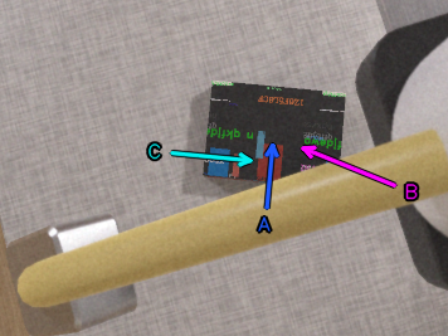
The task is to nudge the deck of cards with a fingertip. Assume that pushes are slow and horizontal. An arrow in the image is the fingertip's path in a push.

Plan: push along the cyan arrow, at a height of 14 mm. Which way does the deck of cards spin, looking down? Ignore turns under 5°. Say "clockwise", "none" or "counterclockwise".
counterclockwise
